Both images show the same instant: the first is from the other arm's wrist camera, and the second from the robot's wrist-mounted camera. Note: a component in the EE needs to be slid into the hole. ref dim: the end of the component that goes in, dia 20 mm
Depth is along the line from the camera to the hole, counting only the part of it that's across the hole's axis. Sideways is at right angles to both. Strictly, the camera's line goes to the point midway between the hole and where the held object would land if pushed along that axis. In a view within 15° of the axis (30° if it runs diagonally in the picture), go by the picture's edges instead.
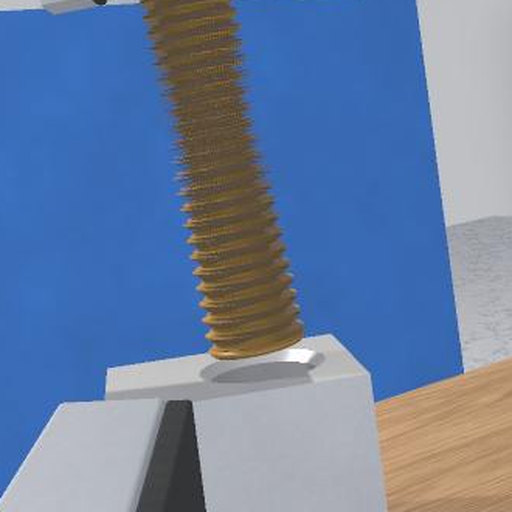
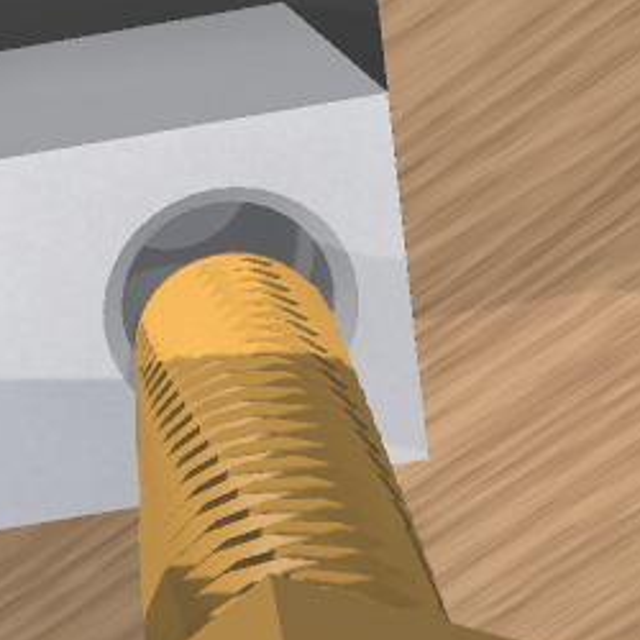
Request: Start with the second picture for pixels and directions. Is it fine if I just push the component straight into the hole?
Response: Not yet. Tilt the component's tail end 4 deg to the right, pivoting on its tip. Shift the component 1.1 mm to the right and 1.7 mm nearer to the camera. Then slide it straight in.
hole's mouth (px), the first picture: (262, 365)
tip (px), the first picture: (257, 346)
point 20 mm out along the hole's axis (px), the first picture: (249, 266)
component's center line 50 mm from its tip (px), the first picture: (207, 99)
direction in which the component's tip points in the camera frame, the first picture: [0.20, 0.98, -0.02]
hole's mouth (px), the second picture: (231, 310)
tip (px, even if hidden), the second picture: (234, 344)
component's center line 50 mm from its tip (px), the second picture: (287, 603)
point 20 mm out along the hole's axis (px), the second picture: (264, 386)
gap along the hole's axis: 4.4 mm
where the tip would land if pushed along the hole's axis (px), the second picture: (227, 329)
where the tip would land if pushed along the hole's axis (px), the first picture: (260, 368)

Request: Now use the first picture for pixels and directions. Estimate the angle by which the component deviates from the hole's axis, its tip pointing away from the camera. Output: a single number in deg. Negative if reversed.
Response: 0

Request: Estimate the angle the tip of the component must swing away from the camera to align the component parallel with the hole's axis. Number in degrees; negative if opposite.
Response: 0
